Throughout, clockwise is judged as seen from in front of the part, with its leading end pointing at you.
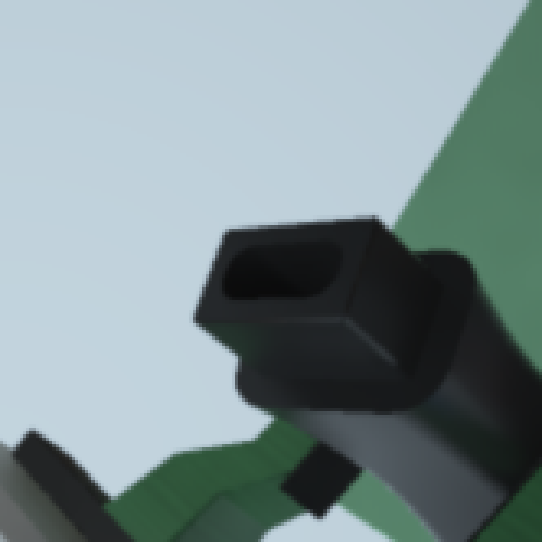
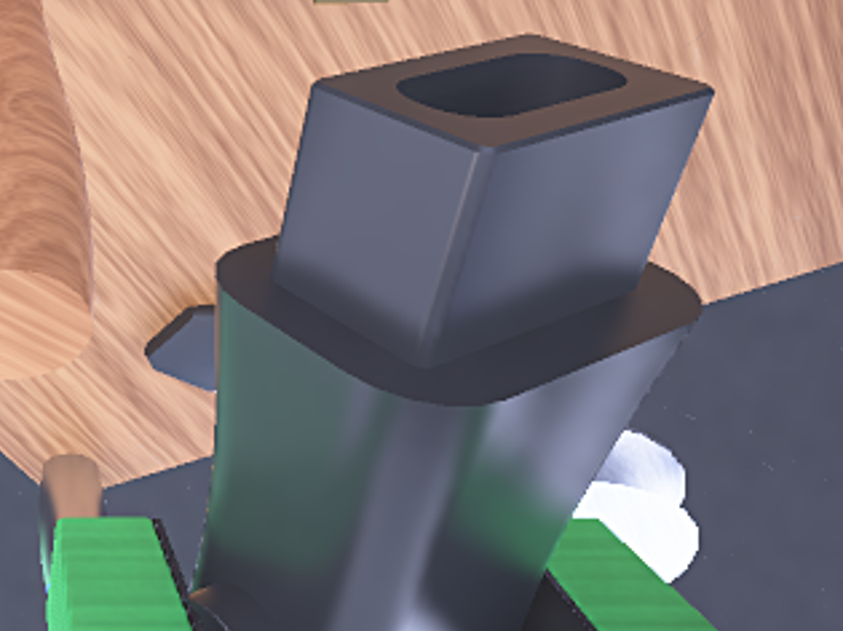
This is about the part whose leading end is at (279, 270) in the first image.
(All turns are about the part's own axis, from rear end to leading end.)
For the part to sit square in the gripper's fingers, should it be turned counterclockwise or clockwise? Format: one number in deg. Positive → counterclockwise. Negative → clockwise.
-26
